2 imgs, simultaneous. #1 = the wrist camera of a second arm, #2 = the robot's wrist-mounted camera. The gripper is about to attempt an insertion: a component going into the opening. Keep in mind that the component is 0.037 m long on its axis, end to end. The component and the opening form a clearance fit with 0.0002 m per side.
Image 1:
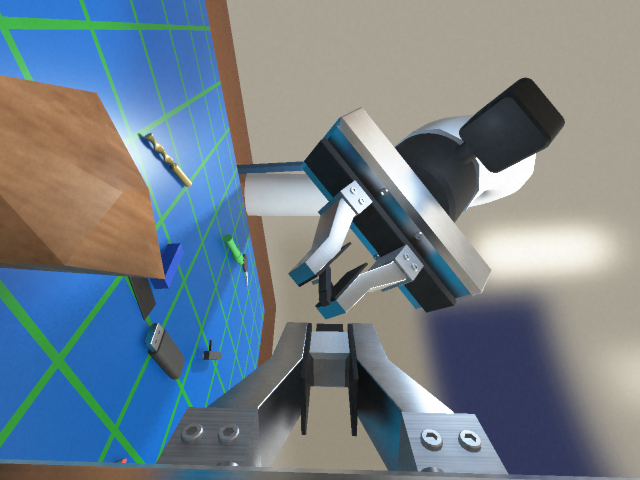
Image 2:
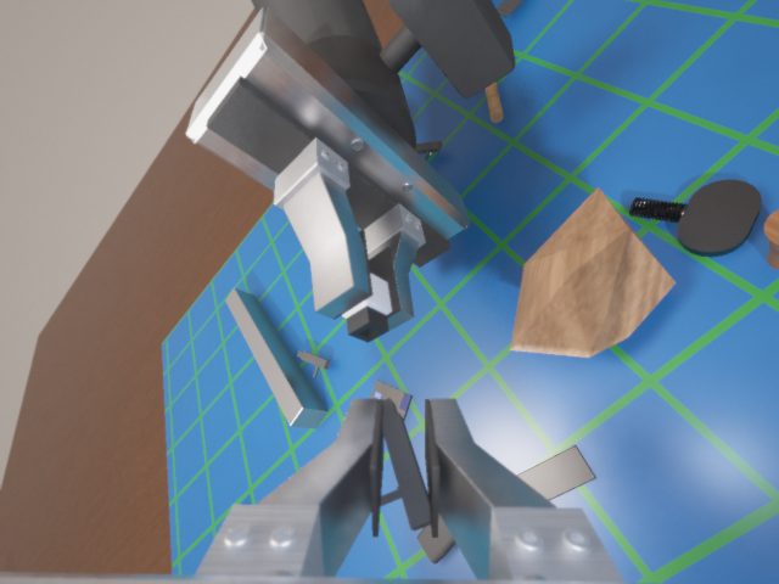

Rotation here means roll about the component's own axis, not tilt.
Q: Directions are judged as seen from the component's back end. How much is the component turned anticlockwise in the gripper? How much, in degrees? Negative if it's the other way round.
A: 16
